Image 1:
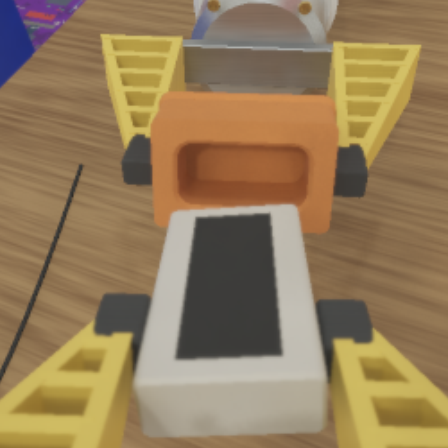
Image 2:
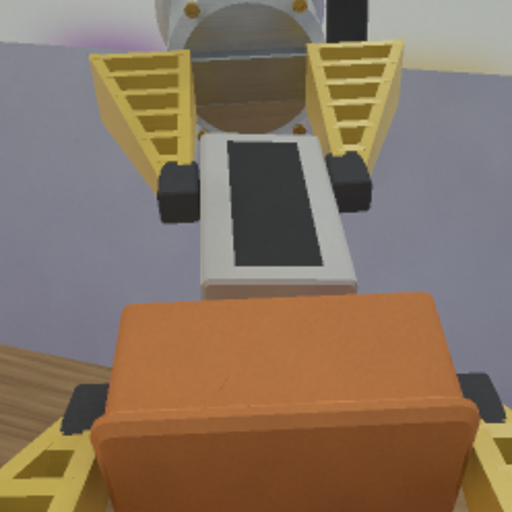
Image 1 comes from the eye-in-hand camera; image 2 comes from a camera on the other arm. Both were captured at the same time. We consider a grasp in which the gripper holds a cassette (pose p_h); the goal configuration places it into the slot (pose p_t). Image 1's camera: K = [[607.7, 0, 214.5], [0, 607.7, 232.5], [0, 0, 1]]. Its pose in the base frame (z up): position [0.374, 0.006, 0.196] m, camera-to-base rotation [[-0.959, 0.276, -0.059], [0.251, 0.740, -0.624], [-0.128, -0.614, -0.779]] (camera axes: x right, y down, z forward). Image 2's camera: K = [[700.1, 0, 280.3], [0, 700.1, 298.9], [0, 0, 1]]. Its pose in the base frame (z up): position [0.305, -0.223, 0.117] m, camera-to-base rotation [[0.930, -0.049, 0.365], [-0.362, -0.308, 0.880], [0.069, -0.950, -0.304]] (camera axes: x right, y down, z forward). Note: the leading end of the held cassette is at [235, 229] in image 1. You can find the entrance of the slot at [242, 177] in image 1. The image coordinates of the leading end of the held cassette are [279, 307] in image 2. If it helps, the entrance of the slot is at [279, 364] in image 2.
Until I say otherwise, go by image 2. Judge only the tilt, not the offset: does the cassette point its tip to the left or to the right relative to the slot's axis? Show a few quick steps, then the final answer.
Tip at [279, 307]
50 mm back along its center line: [262, 182]
If it were straight, that would be at [270, 175]
The difference has a component of 7.8 px to the left
At about 3.78 px/mm, that's 7.8 / 3.78 = 2.1 mm
Its tail end leans asin(2.1 / 50) = 2° that way, so its tip points to the right
So: Right

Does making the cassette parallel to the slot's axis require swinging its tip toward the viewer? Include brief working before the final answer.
Tip at [279, 307]
50 mm back along its center line: [262, 182]
If it were straight, that would be at [270, 175]
The difference has a component of 5.8 px away from the viewer
At about 3.2 px/mm, that's 5.8 / 3.2 = 1.8 mm
Its tail end leans asin(1.8 / 50) = 2° that way, so its tip points toward the viewer
So: No

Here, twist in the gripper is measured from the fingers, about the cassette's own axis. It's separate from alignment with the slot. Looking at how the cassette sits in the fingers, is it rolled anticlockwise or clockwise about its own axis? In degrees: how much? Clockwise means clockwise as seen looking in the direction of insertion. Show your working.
Across its tip, its midline runs from [205, 307] to [351, 307]
Square in the fingers, that would run from [205, 312] to [352, 302]
So it's rolled about 5° anticlockwise
So: 5° anticlockwise

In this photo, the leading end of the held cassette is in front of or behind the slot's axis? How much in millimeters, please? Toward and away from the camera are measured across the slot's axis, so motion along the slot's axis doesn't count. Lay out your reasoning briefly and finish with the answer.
Image 2: tip at [279, 307], slot at [279, 364]
Image 1: tip at [235, 229], slot at [242, 177]
Let g be the gap along the axis, d the offset away from image 2's camera, and s the offset to the right in image 2
s ≈ 0.7 mm
In image 2 it looks 12.2 mm out along the axis: 0.75 g - 0.66 d = 12.2
In image 1 it looks 13.7 mm out along the axis: 0.37 g + 0.93 d + 0.04 s = 13.7
Solving: g = 21.6 mm, d = 6.1 mm
So: 6.1 mm behind

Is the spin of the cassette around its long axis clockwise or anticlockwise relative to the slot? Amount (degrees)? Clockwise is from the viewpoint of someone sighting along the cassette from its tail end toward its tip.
5° anticlockwise
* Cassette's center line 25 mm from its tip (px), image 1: [233, 282]
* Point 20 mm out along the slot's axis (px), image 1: [239, 206]
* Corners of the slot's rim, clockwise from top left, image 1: [176, 144], [311, 148], [305, 210], [177, 205]
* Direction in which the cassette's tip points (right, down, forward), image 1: [0.04, -0.48, 0.87]
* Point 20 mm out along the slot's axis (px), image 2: [275, 291]
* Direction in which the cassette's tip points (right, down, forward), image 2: [0.09, 0.66, -0.75]
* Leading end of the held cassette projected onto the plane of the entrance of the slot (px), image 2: [284, 386]
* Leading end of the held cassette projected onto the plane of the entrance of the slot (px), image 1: [238, 197]
